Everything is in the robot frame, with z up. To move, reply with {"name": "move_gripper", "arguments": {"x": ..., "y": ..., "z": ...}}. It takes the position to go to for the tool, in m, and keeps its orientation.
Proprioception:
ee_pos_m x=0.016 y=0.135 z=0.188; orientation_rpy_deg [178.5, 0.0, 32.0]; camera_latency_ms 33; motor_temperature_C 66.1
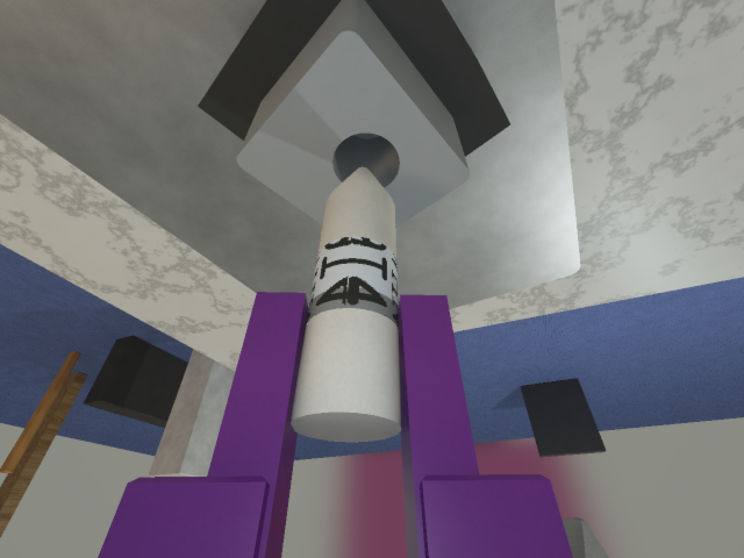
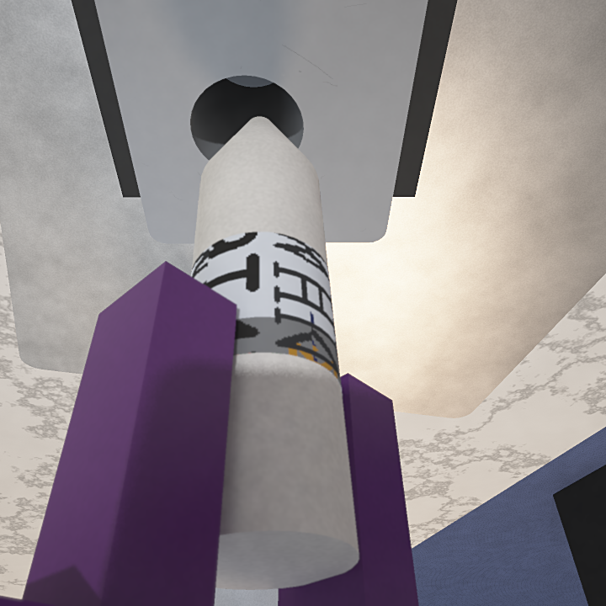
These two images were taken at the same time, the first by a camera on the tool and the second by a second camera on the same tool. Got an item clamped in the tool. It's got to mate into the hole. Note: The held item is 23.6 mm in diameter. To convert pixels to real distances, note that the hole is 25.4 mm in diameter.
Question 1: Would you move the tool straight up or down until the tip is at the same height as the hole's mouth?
{"name": "move_gripper", "arguments": {"x": 0.016, "y": 0.135, "z": 0.186}}
